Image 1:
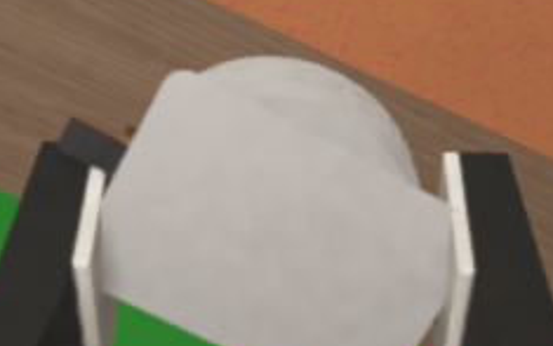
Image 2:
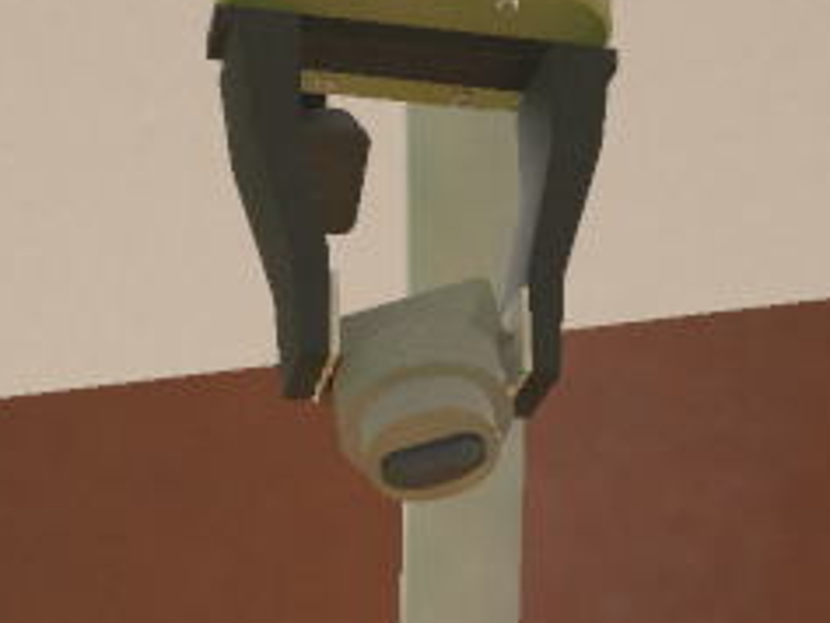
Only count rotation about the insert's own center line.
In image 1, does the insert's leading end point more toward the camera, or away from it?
away
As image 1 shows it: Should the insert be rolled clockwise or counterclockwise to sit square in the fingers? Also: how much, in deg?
counterclockwise, 27°
